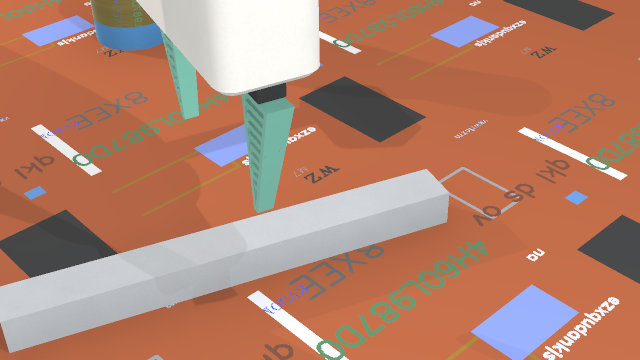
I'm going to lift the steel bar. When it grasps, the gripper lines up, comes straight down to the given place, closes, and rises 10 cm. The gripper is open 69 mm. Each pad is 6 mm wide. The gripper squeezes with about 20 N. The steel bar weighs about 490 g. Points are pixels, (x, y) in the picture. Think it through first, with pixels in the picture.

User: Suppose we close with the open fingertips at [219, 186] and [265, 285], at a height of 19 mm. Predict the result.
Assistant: Way in: clear.
Between the pads: nothing. They close 2 mm short of it.
Answer: The fingers miss it, and close on air.
